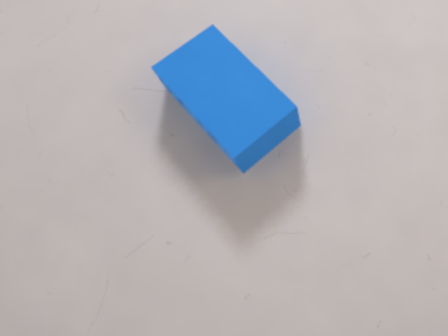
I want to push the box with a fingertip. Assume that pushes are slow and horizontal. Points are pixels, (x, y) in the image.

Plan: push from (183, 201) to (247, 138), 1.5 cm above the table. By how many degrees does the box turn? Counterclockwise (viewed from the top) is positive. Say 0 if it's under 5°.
25
